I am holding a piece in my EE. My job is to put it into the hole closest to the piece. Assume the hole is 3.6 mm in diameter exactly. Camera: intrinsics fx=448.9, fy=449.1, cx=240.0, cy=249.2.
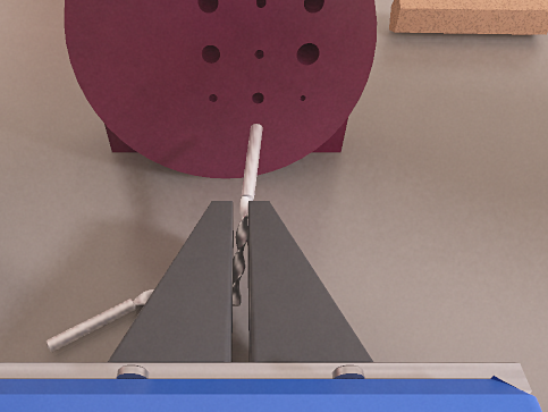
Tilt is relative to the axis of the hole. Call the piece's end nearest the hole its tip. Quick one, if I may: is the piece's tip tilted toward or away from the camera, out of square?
Toward
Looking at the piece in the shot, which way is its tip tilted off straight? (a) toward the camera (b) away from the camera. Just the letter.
a
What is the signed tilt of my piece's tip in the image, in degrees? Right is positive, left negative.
8°
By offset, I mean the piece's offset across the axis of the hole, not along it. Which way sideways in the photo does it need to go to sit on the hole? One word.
right
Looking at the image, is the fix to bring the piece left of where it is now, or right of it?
The fix is to bring it right.
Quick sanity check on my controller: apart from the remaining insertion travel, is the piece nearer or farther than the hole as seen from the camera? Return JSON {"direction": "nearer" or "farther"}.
{"direction": "farther"}
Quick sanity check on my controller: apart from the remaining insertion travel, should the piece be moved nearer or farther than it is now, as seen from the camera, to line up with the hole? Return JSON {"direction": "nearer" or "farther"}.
{"direction": "nearer"}
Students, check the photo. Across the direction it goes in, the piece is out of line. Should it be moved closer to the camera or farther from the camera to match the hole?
Closer
